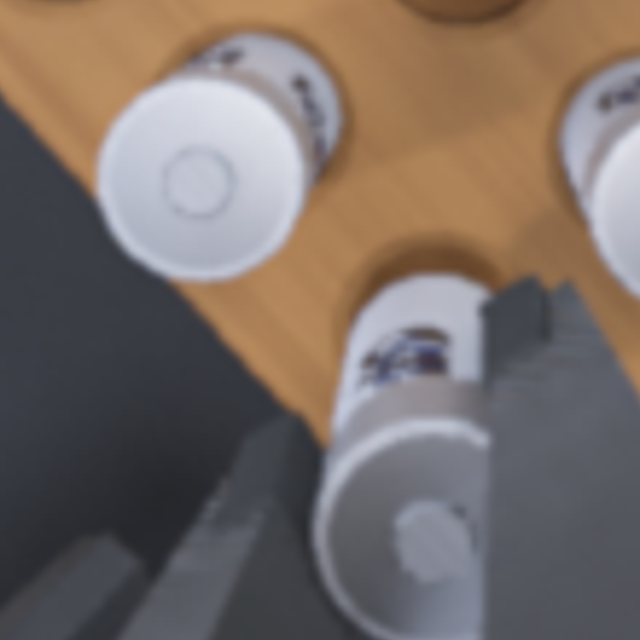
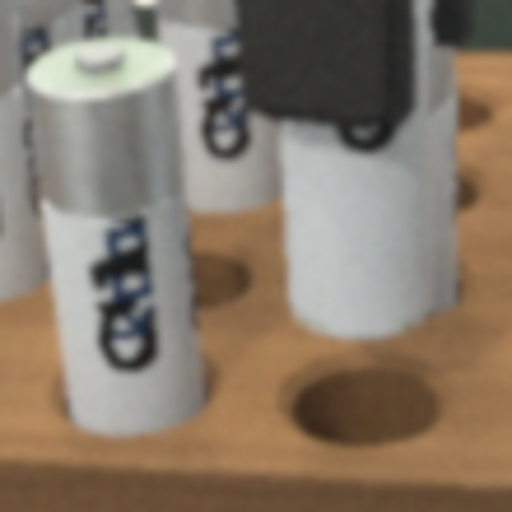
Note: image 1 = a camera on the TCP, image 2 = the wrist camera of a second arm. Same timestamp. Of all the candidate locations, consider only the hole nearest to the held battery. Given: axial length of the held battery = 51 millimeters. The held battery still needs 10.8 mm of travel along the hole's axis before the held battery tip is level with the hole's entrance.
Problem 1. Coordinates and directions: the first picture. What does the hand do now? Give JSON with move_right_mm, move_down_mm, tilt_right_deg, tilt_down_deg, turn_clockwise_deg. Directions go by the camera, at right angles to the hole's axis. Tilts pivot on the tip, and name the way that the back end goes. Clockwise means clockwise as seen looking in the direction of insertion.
{"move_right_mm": 0.0, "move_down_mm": 0.0, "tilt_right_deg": -1, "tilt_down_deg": 0, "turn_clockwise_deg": 0}
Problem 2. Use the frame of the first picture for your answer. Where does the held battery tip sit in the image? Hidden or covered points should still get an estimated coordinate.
(436, 361)
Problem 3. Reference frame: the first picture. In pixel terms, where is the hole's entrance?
(437, 334)
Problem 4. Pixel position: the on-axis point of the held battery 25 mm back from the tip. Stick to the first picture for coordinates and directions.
(435, 436)
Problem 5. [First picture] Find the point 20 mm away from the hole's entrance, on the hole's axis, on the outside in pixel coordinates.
(434, 385)
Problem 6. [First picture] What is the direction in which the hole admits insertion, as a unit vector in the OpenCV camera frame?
[0.04, -0.10, 0.99]
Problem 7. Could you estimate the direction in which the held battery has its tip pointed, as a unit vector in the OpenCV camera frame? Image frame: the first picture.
[0.03, -0.10, 0.99]
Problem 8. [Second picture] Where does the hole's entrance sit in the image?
(365, 396)
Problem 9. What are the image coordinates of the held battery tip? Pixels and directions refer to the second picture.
(362, 305)
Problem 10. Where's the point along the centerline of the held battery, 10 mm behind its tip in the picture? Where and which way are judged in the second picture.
(359, 215)
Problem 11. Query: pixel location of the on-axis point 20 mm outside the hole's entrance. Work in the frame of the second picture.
(358, 223)
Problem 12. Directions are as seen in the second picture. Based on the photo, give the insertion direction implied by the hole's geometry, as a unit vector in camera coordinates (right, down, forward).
[0.00, 0.86, 0.51]
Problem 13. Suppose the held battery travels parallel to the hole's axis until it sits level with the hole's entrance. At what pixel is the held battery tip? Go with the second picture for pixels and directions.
(365, 396)
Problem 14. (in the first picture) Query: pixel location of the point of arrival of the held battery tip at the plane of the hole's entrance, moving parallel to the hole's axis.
(437, 334)
